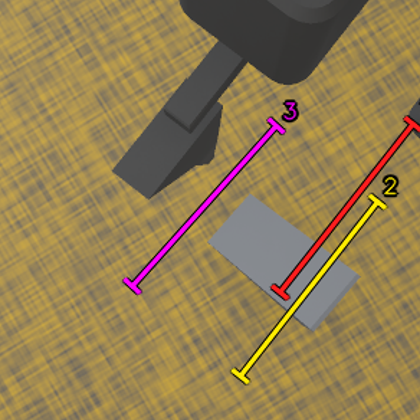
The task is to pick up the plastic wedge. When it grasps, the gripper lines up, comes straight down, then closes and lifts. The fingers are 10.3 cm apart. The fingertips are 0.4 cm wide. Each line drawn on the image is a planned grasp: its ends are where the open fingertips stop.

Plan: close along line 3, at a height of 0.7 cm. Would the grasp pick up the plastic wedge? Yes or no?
No
